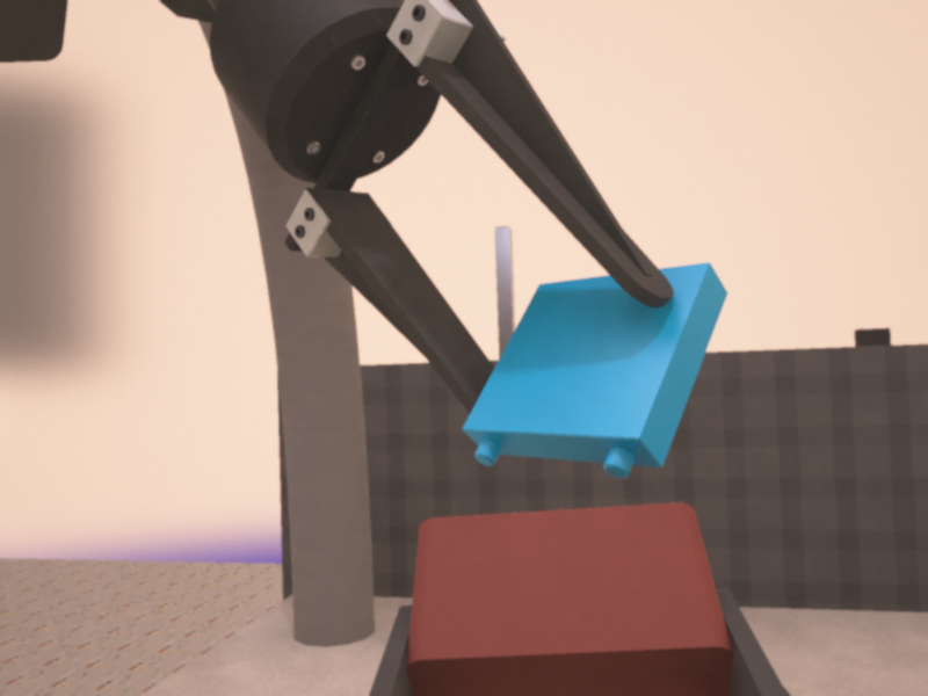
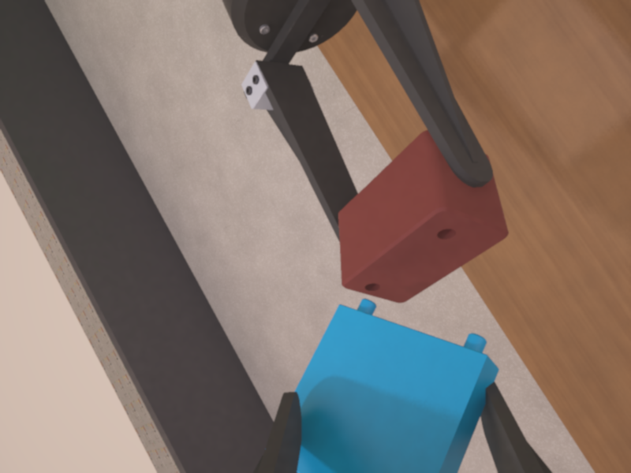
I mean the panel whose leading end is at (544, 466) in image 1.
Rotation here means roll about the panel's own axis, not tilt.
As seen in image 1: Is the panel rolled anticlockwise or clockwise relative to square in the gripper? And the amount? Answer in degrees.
Clockwise, 28°
